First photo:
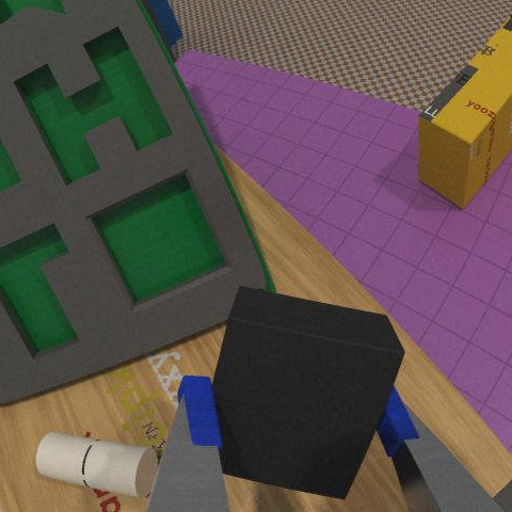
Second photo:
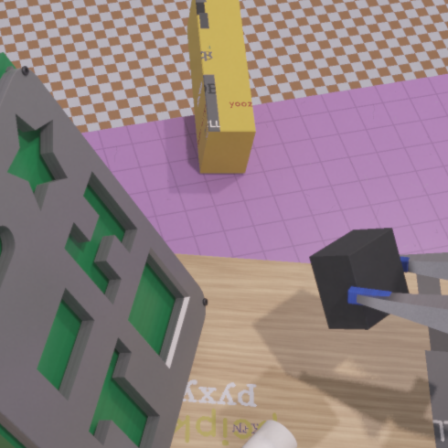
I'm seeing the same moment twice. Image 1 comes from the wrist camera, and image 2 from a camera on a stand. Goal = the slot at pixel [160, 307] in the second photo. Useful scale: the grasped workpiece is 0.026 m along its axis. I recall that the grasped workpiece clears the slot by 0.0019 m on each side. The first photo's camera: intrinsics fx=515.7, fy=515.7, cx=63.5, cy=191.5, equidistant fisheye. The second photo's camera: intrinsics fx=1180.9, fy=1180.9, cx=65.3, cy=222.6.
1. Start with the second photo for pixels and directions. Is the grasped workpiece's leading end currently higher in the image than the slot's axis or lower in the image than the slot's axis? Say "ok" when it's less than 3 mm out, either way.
Higher
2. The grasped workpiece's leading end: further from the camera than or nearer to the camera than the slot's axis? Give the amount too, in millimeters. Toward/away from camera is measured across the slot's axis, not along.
37.9 mm further
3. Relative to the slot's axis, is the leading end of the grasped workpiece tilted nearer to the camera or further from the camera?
Further
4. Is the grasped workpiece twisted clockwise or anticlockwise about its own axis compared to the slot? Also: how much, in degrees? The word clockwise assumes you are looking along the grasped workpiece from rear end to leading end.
34° clockwise
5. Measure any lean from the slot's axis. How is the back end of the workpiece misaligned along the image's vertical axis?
Tilted down
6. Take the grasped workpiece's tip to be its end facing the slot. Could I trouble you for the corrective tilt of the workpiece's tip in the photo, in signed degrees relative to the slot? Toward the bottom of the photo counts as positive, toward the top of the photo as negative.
+3°
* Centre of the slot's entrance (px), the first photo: (159, 244)
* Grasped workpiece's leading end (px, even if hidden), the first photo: (294, 370)
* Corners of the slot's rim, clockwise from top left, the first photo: (90, 219), (185, 174), (227, 267), (134, 308)
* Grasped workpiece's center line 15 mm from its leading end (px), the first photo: (294, 395)
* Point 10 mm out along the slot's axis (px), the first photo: (159, 250)
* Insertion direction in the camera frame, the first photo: [0.17, -0.18, 0.97]
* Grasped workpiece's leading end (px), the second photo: (340, 278)
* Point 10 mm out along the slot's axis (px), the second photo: (175, 306)
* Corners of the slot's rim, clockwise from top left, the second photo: (151, 251), (187, 297), (168, 363), (130, 319)
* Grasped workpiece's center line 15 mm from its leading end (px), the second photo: (363, 278)
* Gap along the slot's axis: 92.2 mm
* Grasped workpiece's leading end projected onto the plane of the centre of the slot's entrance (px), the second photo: (192, 290)
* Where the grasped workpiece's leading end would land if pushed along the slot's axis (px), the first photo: (244, 265)
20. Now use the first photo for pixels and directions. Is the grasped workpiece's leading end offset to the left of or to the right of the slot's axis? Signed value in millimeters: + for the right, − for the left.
32.8
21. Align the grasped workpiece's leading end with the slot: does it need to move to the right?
No
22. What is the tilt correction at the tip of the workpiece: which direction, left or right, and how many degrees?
Left, 12°
